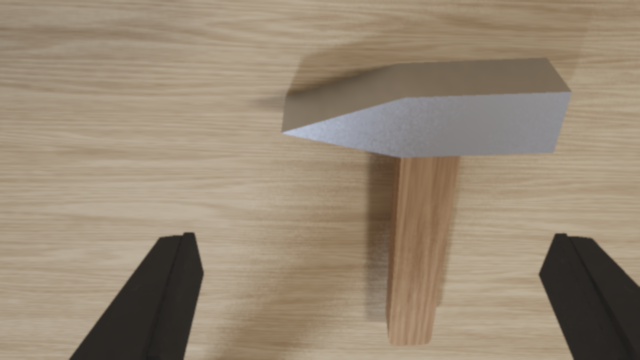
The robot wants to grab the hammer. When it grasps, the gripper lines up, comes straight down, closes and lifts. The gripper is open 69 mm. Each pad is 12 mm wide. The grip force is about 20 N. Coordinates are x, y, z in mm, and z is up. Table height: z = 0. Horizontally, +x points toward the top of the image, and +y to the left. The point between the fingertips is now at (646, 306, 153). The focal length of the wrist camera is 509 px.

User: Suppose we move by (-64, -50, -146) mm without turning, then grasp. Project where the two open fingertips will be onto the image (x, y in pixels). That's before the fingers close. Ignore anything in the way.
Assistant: (374, 122) and (513, 121)

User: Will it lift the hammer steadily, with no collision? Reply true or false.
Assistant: false
